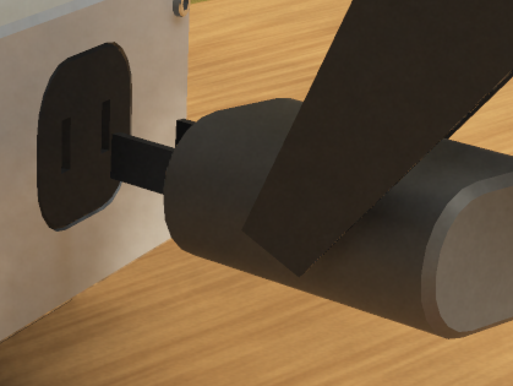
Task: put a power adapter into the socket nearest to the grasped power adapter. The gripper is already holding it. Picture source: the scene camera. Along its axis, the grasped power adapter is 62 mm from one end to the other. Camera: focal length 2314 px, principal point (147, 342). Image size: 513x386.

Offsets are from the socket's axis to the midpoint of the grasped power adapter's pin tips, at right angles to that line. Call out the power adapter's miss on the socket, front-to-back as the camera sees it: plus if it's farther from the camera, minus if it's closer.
-1 mm
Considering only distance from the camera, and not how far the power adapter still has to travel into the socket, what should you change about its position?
Move it farther from the camera
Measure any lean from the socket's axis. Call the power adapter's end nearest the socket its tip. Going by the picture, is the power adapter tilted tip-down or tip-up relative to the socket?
tip-up
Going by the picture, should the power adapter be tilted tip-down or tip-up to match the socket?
tip-down
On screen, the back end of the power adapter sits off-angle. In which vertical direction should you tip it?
Up
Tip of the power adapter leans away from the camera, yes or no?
Yes
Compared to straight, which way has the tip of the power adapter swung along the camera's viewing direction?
Away from the camera
